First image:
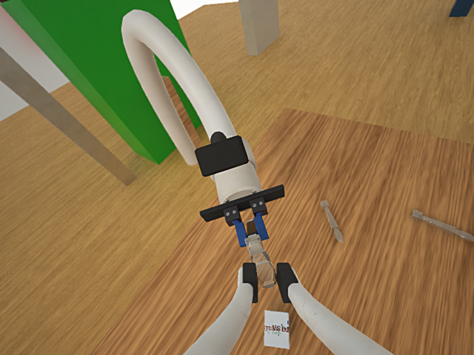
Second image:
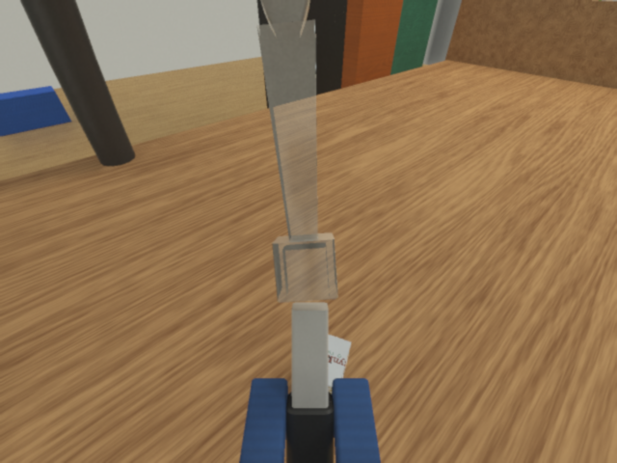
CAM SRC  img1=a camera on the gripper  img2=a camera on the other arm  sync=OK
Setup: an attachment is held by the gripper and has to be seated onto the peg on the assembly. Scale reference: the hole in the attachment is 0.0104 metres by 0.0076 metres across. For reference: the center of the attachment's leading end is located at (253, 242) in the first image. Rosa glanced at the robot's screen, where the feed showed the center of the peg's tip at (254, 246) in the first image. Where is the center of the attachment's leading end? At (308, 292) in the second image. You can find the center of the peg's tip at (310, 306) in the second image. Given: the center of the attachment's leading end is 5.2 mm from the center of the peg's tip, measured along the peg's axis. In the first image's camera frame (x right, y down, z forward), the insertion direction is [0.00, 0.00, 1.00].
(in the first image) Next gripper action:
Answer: Tilt the attachment's tail end 3° left and 5° farther from the camera, pivoting on its leading end. Shift the attachment 0.6 mm right and 5.7 mm farther from the camera. Then guide it straight on.
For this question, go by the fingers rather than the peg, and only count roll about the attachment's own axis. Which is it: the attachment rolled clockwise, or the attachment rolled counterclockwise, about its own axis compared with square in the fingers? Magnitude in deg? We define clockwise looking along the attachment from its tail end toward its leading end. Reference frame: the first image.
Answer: 17° counterclockwise
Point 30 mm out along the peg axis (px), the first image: (256, 259)
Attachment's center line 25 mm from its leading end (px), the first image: (256, 249)
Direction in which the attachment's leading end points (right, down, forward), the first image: [-0.05, 0.10, 0.99]
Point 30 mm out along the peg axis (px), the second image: (310, 194)
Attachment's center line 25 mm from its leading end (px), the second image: (300, 192)
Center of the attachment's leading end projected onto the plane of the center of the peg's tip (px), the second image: (308, 313)
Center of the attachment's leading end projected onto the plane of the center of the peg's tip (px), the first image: (253, 240)
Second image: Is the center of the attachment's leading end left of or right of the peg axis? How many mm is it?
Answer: 0.4 mm left
